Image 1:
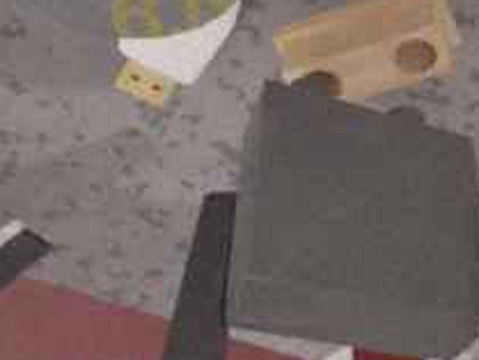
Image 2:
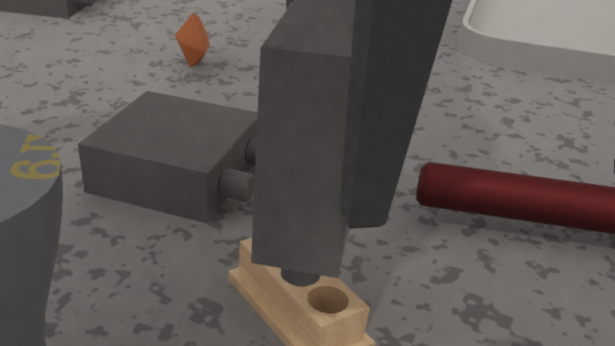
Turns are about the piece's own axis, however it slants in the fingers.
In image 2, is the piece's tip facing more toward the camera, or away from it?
Away

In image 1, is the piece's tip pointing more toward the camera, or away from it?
Away

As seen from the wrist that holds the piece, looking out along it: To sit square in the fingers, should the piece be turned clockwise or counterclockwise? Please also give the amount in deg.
Counterclockwise, 22°

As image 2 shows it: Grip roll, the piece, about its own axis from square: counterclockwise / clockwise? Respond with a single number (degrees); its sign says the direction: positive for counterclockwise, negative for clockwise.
-22
